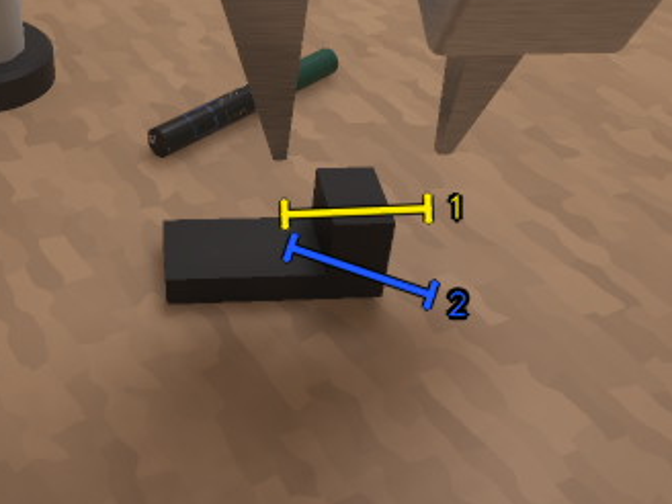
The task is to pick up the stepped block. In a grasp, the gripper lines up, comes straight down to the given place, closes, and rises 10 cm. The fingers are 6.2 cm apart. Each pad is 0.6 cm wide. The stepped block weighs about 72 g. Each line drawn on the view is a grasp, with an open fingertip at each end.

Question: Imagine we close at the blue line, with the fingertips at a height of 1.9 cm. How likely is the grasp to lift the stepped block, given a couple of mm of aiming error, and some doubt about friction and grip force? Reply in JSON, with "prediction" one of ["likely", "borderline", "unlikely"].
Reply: {"prediction": "unlikely"}
